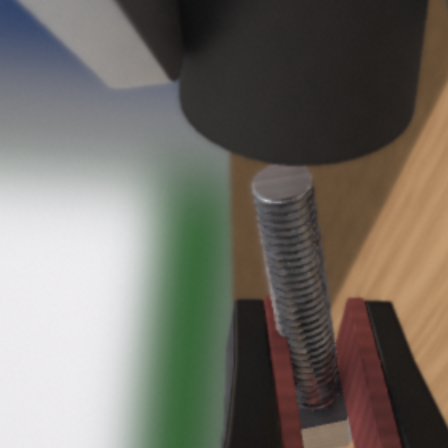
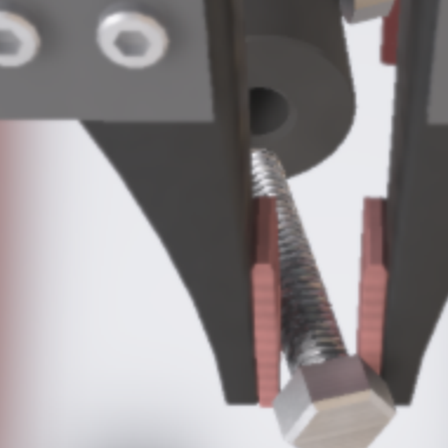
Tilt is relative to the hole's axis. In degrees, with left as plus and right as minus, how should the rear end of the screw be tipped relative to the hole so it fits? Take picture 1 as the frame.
+9°
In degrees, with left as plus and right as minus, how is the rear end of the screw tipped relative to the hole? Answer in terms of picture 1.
-9°
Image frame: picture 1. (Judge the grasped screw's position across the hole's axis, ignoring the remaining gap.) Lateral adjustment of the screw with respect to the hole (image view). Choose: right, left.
Right
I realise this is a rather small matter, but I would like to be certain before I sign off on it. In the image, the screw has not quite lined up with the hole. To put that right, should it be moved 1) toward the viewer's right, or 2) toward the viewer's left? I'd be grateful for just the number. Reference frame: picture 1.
1
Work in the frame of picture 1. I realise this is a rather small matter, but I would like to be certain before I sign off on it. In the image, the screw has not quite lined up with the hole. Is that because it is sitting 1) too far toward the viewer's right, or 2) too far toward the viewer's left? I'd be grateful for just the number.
2
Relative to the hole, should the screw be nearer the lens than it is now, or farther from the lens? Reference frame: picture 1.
Farther
